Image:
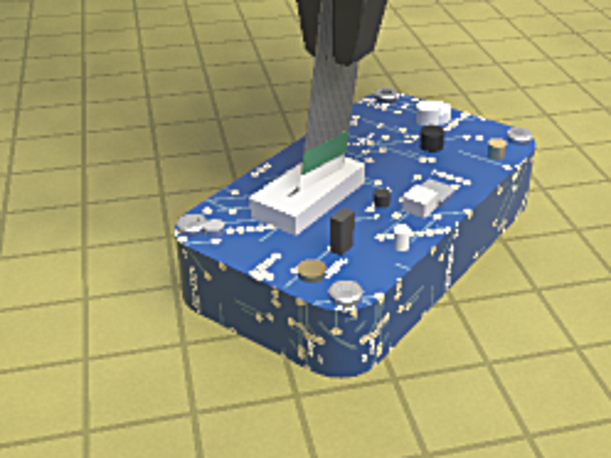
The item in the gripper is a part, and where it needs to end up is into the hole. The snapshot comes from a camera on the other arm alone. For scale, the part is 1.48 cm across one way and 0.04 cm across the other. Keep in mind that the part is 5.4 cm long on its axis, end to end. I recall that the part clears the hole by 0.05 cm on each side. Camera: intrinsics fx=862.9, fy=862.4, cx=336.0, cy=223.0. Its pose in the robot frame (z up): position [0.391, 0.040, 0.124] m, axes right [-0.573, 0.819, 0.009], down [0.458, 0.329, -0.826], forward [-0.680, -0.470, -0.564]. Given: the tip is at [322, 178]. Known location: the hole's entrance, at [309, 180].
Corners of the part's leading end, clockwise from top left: [299, 190], [341, 167], [343, 168], [301, 191]
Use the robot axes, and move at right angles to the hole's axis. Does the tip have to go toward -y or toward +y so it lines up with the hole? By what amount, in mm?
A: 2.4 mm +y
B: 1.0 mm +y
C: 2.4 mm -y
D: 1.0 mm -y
C
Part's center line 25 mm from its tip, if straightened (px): [321, 75]
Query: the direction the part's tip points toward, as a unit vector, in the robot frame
[0.04, -0.11, -0.99]
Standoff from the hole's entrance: 0.6 mm
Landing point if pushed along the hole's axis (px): [322, 181]
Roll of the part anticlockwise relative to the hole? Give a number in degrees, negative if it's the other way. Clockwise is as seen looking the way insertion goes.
-5
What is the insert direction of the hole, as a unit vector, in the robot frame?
[0.00, 0.00, -1.00]
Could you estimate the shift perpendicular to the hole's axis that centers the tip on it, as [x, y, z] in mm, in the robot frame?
[1.4, -2.4, 0.0]
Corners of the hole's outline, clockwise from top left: [285, 194], [327, 165], [332, 166], [290, 196]
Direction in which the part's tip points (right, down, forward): [-0.12, 0.80, 0.59]
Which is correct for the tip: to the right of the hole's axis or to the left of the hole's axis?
Right
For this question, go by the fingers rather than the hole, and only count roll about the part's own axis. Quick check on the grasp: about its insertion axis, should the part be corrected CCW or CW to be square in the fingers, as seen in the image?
CCW
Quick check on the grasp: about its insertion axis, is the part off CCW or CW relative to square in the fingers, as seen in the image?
CW
